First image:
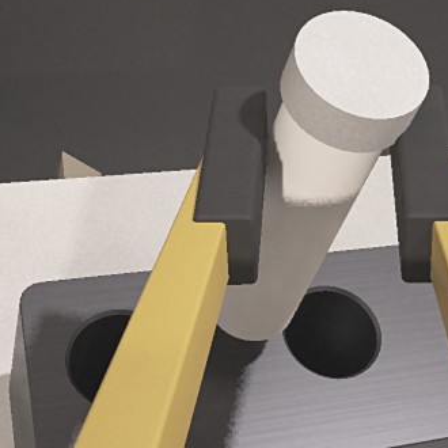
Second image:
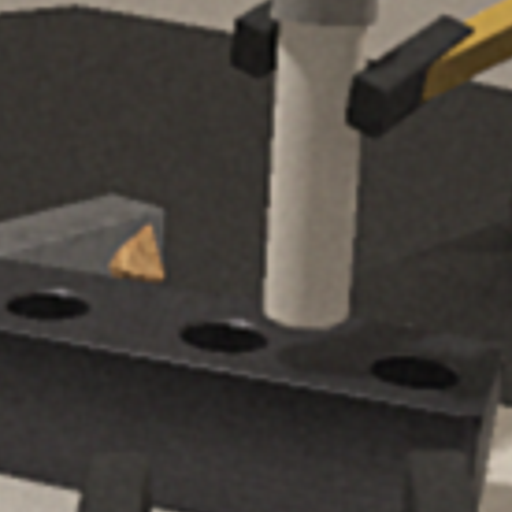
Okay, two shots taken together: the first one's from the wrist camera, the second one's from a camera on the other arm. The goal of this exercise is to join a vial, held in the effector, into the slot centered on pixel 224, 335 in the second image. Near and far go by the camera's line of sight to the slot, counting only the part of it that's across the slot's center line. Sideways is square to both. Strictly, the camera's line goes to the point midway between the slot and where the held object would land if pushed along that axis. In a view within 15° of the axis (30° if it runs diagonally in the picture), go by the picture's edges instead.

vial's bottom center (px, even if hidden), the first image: [248, 301]
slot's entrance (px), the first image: [332, 331]
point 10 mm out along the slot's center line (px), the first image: [344, 306]
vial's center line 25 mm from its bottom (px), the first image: [281, 232]
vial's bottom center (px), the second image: [305, 316]
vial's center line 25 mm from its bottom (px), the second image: [312, 204]
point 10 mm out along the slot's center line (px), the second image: [227, 293]
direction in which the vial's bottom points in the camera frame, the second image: [-0.05, 0.92, 0.38]
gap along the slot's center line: 9 mm
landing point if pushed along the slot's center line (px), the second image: [301, 356]
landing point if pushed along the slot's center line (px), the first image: [239, 325]

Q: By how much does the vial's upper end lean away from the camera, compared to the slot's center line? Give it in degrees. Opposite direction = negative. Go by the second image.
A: +1

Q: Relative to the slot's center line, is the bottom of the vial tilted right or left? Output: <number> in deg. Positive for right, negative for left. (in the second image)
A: +2

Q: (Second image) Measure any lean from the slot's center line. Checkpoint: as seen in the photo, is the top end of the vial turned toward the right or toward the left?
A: left

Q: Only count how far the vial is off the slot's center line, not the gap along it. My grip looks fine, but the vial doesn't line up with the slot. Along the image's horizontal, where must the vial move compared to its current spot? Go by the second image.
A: To the left of it.

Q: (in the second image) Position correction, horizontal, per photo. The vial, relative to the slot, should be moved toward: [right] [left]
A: Left

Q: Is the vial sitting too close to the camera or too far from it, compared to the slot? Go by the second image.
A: Too close
